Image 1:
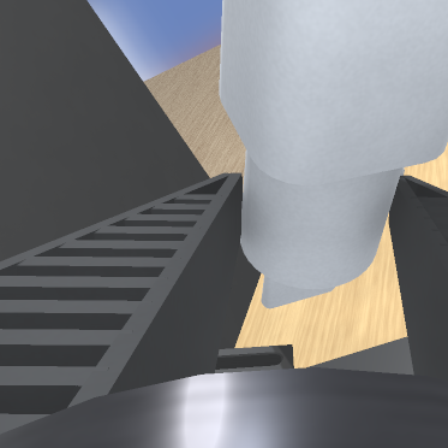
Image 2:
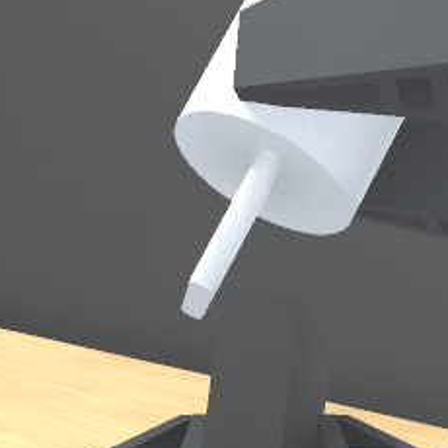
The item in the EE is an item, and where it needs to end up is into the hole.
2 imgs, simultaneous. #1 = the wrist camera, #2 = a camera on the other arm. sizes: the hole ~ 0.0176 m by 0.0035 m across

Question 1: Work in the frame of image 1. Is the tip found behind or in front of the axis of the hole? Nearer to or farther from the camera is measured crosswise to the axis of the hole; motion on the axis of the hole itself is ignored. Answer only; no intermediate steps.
behind
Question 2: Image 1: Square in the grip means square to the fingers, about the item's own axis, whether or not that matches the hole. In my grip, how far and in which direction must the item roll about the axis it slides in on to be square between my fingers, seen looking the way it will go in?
25° clockwise
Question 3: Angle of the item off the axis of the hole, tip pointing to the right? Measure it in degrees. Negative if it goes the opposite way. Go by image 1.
-7
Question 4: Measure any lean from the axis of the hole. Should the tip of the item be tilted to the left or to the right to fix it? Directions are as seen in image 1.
The tip should be tilted to the right.
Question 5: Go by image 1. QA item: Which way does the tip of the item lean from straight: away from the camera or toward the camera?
The tip leans 19° away from the camera.
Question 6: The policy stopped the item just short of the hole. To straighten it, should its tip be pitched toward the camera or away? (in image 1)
Its tip should be pitched toward the camera.
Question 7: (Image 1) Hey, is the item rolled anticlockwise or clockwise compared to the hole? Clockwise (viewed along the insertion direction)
anticlockwise
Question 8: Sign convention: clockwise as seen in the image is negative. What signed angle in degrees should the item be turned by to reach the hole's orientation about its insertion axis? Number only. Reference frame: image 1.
-21
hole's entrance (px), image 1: (237, 361)
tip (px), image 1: (298, 294)
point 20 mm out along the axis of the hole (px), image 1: (228, 274)
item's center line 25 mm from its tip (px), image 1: (314, 213)
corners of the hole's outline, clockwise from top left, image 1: (193, 358), (281, 352), (281, 364), (191, 370)
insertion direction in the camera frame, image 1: [0.01, 0.91, 0.42]
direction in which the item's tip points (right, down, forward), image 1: [-0.15, 0.72, 0.68]
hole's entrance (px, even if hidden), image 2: (281, 320)
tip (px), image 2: (195, 301)
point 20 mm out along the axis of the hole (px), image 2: (302, 145)
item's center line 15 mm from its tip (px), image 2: (249, 201)
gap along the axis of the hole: 4.8 mm
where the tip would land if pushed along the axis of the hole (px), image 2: (190, 338)
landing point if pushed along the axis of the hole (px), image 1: (299, 313)
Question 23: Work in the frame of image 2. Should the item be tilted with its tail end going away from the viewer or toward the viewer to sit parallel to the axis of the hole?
toward
